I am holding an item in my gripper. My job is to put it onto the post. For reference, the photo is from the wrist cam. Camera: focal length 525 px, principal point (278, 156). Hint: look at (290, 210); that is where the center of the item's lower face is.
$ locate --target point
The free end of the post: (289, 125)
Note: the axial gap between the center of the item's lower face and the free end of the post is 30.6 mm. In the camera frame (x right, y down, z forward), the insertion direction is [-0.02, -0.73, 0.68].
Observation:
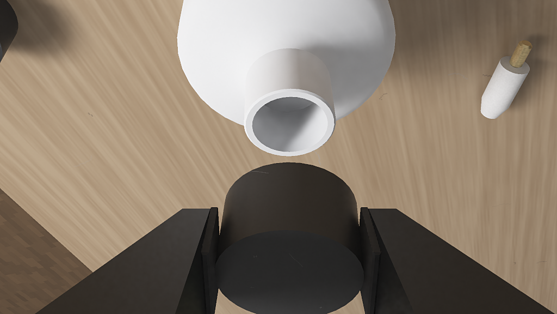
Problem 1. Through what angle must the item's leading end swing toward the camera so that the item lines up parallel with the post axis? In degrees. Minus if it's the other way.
+5.1

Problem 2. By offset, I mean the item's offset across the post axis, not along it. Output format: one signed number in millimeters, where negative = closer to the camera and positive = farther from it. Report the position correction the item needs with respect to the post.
2.6

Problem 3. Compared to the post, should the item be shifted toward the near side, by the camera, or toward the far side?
Toward the far side, 2.6 mm.

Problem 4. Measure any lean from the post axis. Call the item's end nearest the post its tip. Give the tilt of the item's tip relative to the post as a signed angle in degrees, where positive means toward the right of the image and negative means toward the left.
+2.9°

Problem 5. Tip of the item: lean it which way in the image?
Left

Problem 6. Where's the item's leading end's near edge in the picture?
(288, 161)

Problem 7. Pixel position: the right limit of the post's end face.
(334, 123)

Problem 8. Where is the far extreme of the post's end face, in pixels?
(291, 156)

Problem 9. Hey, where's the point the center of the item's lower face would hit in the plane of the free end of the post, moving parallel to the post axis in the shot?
(286, 119)

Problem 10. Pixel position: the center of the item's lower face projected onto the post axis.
(294, 216)
